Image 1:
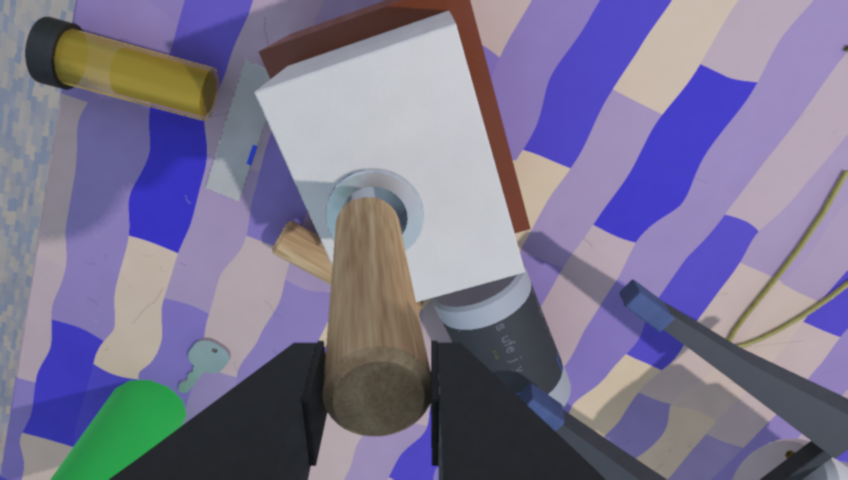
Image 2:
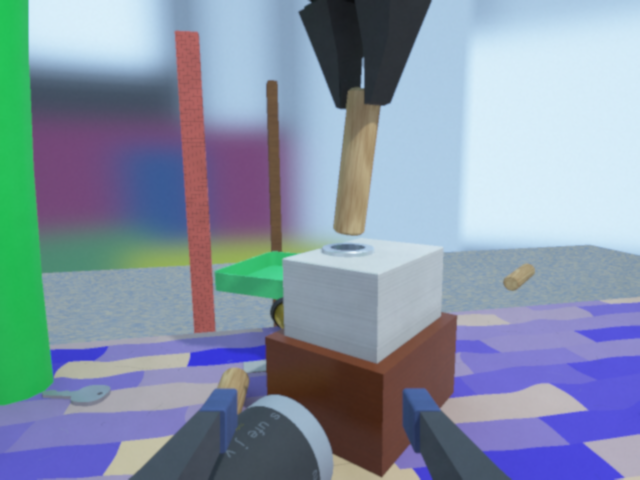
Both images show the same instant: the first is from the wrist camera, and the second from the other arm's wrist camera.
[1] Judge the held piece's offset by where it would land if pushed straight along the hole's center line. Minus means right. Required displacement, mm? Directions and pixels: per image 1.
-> -1.9 mm

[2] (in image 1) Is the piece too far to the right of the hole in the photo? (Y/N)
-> N

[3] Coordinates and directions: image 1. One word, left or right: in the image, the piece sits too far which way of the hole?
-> left

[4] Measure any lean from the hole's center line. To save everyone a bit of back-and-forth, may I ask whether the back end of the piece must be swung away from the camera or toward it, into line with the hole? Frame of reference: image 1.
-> Away

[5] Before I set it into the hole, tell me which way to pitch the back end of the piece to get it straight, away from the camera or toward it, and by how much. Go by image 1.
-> Away from the camera by 4.7°

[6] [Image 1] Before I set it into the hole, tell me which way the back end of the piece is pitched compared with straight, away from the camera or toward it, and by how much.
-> Toward the camera by 4.7°

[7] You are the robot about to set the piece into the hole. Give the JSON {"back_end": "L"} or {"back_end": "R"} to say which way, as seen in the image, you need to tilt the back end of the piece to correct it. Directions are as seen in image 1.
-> {"back_end": "L"}

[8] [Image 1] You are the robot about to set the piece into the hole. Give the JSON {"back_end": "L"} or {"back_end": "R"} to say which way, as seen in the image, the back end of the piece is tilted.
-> {"back_end": "R"}

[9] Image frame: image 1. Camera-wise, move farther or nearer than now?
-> Farther
